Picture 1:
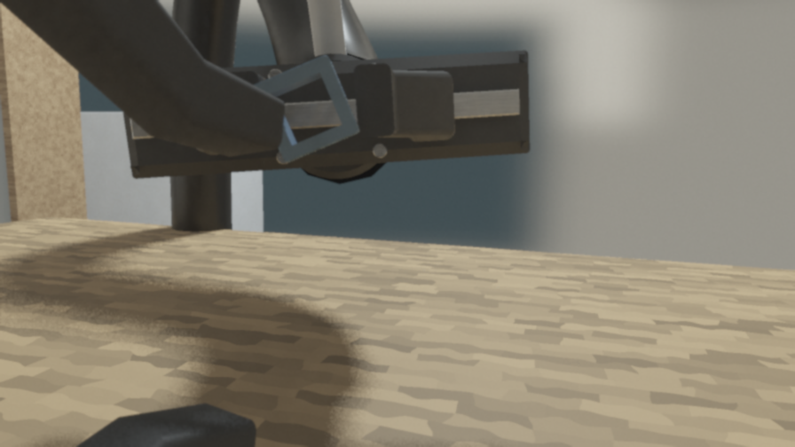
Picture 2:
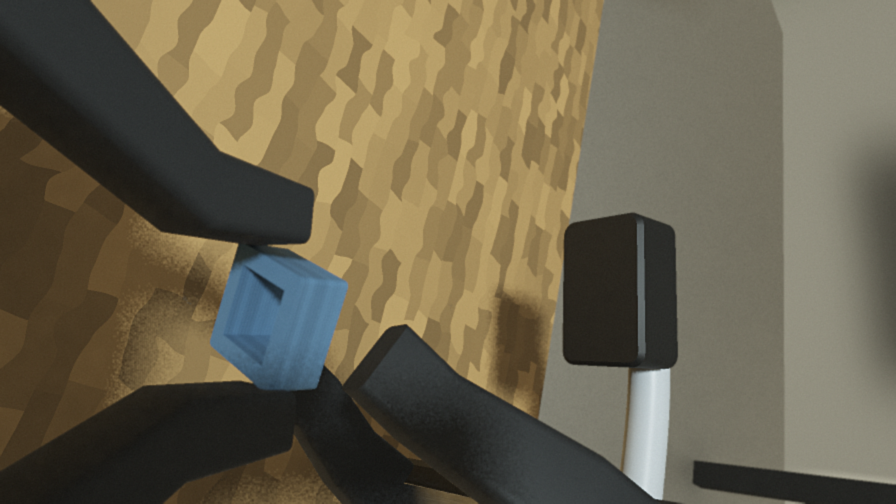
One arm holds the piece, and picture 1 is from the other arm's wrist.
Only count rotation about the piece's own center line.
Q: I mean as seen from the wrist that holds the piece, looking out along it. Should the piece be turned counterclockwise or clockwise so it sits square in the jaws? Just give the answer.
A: counterclockwise
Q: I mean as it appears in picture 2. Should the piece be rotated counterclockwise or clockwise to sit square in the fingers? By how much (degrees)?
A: counterclockwise, 19 deg
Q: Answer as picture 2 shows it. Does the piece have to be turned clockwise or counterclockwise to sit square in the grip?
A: counterclockwise
